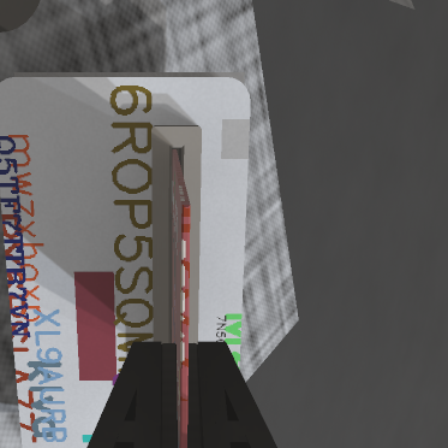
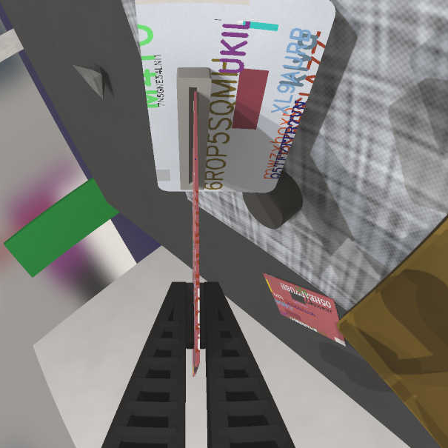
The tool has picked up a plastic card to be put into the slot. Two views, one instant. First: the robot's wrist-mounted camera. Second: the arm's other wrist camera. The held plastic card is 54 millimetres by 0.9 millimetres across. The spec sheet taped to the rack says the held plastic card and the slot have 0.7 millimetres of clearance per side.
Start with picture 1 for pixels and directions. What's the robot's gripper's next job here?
It's lined up and straight, so slide it straight in.
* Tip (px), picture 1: (174,266)
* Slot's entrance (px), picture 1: (176,267)
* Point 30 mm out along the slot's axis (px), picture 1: (177,303)
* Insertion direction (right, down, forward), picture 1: [0.00, -0.35, 0.94]
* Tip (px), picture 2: (194,144)
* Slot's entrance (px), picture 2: (193,143)
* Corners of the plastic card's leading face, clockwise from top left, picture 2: (193,94), (196,94), (194,182), (192,182)
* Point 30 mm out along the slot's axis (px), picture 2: (193,205)
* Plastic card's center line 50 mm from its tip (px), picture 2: (195,258)
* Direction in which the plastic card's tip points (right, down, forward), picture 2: [0.00, -0.94, 0.33]
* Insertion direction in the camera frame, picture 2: [0.00, -0.94, 0.33]
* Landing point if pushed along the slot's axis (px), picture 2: (194,144)
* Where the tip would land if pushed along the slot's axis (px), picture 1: (174,265)
